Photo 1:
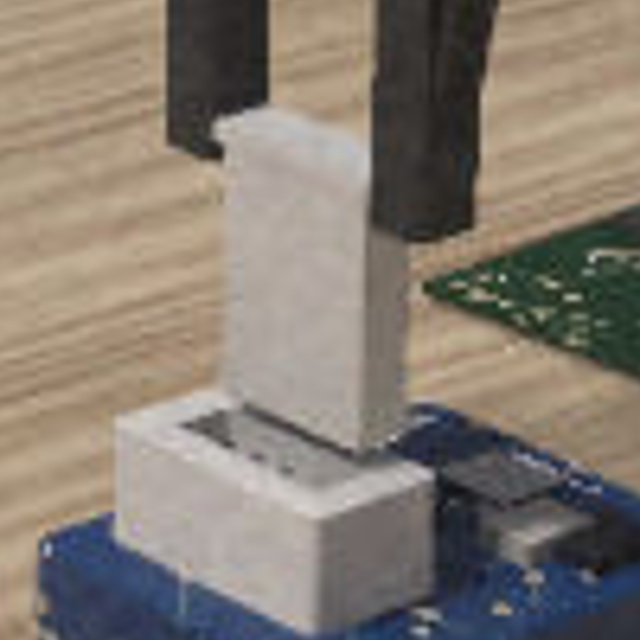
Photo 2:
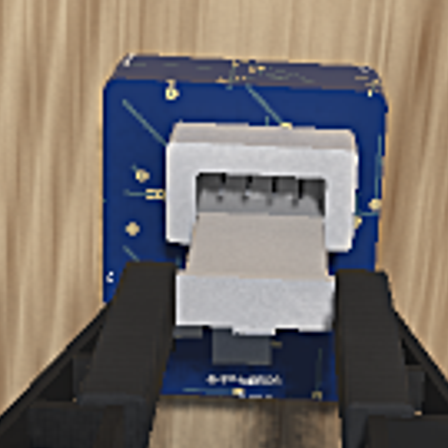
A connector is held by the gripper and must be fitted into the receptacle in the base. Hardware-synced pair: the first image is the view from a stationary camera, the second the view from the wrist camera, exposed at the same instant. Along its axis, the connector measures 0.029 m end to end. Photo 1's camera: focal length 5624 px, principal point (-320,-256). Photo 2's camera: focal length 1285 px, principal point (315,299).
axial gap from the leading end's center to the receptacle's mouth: 2 mm
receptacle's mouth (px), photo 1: (272,448)
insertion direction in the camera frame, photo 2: [-0.01, -0.37, 0.93]
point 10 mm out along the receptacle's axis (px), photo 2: (259,217)
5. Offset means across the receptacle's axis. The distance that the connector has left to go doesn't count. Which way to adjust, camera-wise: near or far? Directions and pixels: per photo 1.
Near.
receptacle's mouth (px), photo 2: (260,197)
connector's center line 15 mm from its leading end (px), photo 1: (315,273)
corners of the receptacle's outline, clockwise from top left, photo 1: (175,425), (229,406), (371,472), (317,491)
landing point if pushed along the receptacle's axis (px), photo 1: (312,433)
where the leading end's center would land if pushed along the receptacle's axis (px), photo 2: (260,230)
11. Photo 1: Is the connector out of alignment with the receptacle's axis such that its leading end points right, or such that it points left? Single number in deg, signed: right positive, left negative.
0
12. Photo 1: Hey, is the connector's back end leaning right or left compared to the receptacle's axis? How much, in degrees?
0 degrees
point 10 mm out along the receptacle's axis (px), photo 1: (274,354)
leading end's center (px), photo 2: (260,234)
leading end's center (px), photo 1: (312,415)
